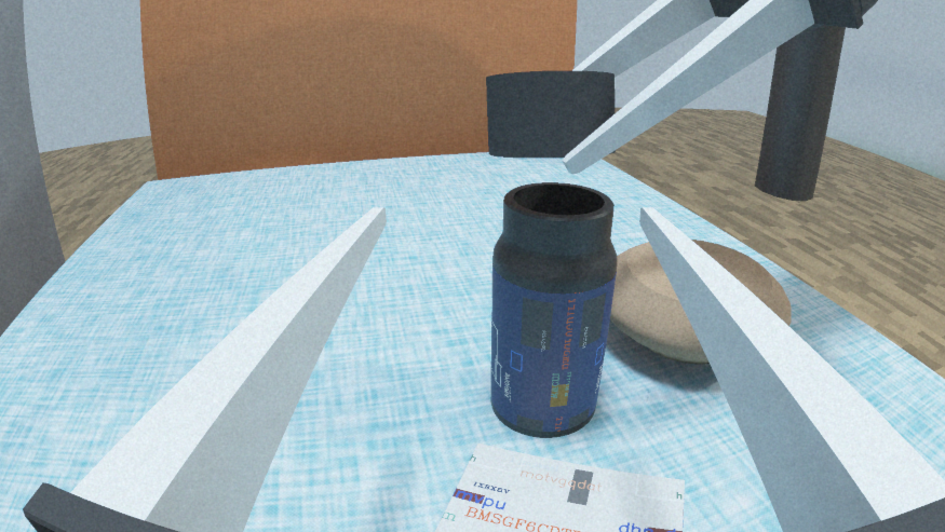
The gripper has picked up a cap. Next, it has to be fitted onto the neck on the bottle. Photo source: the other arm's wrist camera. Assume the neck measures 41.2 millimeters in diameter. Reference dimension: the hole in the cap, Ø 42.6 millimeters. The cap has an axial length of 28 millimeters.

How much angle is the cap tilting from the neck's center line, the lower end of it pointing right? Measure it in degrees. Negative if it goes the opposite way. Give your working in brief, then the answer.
Lower end at (552, 152)
20 mm back along its center line: (550, 97)
If it were straight, that would be at (555, 97)
The difference has a component of 4.4 px left
At about 2.81 px/mm, that's 4.4 / 2.81 = 1.6 mm
Its top leans asin(1.6 / 20) = 5° that way, so its lower end points right
=> 5

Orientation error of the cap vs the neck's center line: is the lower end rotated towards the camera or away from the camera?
Towards

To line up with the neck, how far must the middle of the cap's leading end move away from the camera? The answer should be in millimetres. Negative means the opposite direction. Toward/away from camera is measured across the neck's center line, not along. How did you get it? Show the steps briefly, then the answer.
Lower end at (552, 152), neck at (559, 198)
Gap along the axis ≈ 17.0 mm
Pushed straight on, it lands at (549, 196)
Its miss has a component of 1.3 px away from the camera
Scale that way ≈ 0.88 px/mm
Offset = 1.3 / 0.88 = 1.5 mm
=> -1.5
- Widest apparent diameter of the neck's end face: 107 px
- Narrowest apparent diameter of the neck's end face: 35 px
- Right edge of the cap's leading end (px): (615, 151)
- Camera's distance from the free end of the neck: 18.9 cm
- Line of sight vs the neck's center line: 71°
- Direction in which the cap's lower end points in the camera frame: [0.03, 0.98, 0.21]
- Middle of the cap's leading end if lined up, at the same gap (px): (562, 154)
